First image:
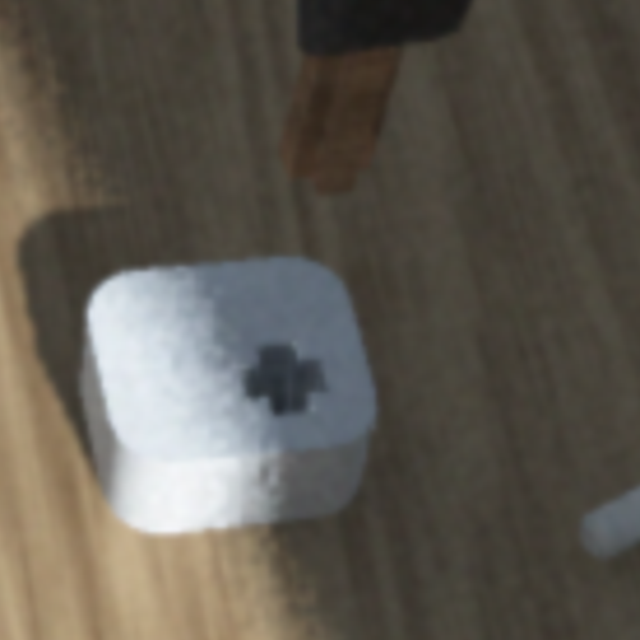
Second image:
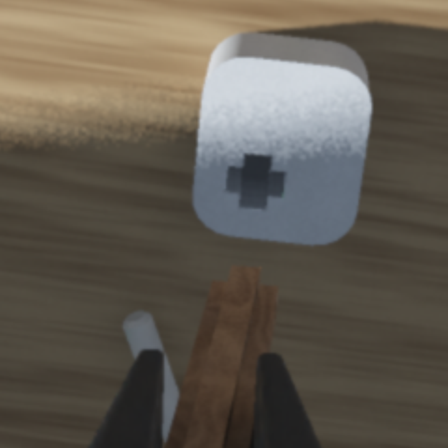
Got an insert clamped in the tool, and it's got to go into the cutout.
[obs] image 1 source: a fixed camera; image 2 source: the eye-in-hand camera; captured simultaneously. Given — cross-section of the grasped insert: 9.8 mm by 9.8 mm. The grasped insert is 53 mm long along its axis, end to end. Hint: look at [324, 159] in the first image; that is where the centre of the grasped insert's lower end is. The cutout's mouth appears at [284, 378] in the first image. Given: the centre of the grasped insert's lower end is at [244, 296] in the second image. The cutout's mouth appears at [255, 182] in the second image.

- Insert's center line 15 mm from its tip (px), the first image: [345, 82]
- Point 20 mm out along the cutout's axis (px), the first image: [302, 283]
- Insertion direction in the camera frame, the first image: [0.00, 0.65, 0.76]
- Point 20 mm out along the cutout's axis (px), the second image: [250, 228]
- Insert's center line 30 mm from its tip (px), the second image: [218, 411]
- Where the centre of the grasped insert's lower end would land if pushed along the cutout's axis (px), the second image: [255, 181]
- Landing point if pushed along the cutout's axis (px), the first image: [283, 377]

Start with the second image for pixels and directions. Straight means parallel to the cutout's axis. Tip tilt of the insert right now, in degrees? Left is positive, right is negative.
-4°

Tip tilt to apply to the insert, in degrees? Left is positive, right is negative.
+4°

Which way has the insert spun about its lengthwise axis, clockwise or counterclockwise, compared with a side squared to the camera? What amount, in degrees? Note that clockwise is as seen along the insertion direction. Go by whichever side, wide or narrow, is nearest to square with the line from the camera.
Counterclockwise, 9 degrees

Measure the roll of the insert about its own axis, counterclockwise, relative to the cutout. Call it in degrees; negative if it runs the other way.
3

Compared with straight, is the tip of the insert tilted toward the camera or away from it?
The tip is tilted 2° toward the camera.

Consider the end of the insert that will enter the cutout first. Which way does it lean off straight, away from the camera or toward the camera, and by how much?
Toward the camera, 2°
